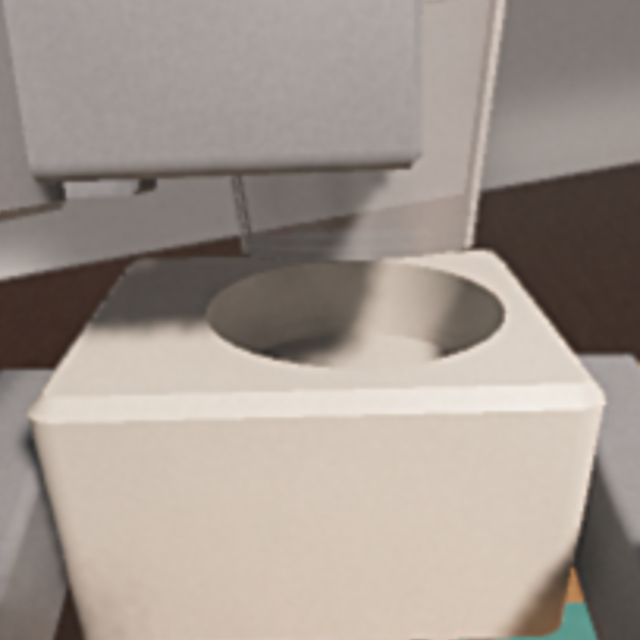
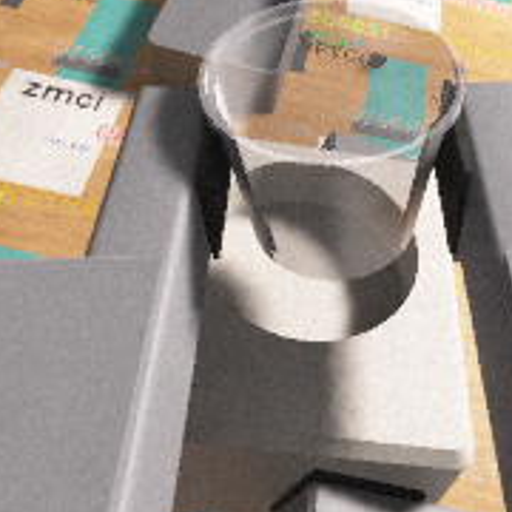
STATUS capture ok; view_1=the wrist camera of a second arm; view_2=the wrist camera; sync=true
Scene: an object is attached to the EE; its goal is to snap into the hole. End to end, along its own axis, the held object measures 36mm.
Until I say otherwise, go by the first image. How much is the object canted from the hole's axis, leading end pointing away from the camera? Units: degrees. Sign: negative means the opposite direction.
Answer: -10
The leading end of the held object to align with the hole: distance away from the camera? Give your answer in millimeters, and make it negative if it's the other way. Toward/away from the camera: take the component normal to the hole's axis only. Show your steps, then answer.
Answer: The first image: leading end at x=356, y=246, hole at x=354, y=305
The second image: leading end at x=333, y=210, hole at x=312, y=239
Let g be the gap along the axis, d the offset away from the first image's camera, and s the offset to the right in the first image
s ≈ 0.2 mm
In the first image it looks 8.5 mm out along the axis: 0.94 g + 0.35 d = 8.5
In the second image it looks 2.9 mm across the axis (right is positive): -1.0 d - 0.06 s = 2.9
Solving: g = 10.1 mm, d = -2.9 mm
So: 2.9
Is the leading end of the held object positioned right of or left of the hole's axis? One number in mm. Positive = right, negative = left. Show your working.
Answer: Leading end at x=356, y=246, hole at x=354, y=305
Gap along the axis ≈ 10.1 mm
Pushed straight in, it lands at x=356, y=311
Its miss has a component of 1.3 px right
Scale that way ≈ 6.47 px/mm
Offset = 1.3 / 6.47 = 0.2 mm
So: 0.2
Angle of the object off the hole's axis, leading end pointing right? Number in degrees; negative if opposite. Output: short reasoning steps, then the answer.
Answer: Leading end at x=356, y=246
10 mm back along its center line: x=354, y=174
If it were straight, that would be at x=356, y=175
The difference has a component of 1.8 px left
At about 7.13 px/mm, that's 1.8 / 7.13 = 0.3 mm
Its rear end leans asin(0.3 / 10) = 2° that way, so its leading end points right
So: 2
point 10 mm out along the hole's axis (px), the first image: x=355, y=241
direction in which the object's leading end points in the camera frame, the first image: [0.03, 0.95, 0.32]
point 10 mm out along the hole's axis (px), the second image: x=319, y=209
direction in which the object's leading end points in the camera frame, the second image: [0.00, 0.74, 0.67]
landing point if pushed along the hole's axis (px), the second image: x=326, y=241
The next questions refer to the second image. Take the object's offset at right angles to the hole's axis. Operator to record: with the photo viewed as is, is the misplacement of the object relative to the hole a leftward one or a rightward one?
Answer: Rightward
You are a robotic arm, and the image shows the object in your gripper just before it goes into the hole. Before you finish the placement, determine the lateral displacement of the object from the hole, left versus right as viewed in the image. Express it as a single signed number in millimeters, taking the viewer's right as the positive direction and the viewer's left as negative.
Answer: +2.9 mm
